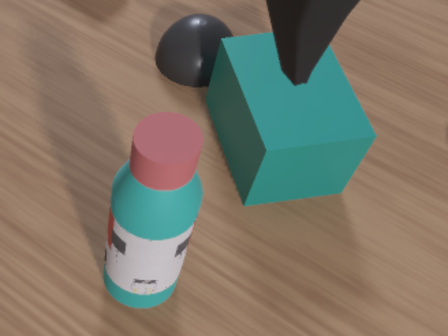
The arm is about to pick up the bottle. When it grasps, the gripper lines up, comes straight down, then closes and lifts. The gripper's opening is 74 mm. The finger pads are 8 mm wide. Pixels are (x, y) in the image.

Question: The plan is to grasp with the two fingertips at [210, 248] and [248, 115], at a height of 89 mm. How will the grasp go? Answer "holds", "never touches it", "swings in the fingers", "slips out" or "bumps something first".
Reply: never touches it
